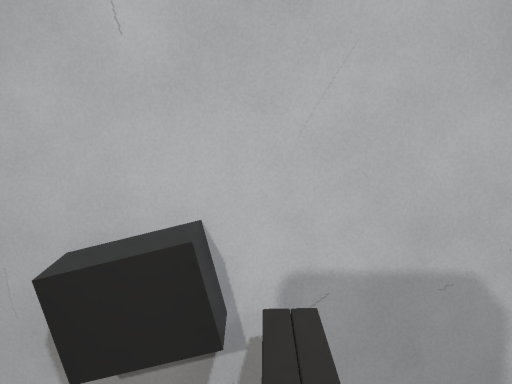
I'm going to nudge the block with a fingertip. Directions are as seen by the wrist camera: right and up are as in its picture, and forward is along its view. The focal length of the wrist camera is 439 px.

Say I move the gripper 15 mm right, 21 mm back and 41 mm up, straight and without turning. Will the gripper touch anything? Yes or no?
No

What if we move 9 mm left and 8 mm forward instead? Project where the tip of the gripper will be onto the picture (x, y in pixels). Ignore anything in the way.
[255, 327]
